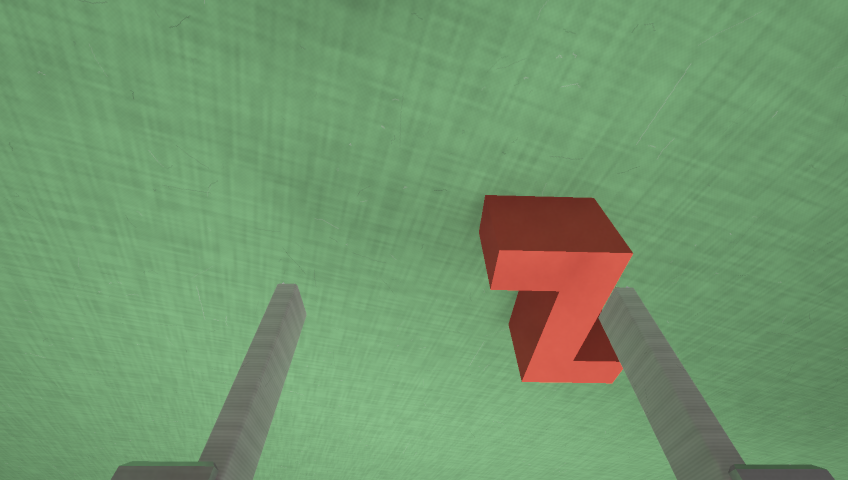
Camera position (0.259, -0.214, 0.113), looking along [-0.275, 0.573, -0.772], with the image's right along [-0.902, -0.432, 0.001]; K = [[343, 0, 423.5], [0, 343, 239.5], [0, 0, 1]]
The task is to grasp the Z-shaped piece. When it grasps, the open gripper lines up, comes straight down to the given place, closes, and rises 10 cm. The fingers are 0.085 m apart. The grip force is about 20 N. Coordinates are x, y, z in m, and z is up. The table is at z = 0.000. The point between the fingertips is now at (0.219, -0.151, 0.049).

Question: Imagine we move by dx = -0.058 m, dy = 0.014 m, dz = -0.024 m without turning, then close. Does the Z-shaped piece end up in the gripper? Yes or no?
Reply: Yes

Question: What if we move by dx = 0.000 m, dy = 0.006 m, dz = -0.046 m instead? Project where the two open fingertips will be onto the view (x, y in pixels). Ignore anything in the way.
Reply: (331, 217) and (546, 220)

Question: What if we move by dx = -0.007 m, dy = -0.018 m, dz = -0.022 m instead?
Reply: (359, 213) and (633, 216)
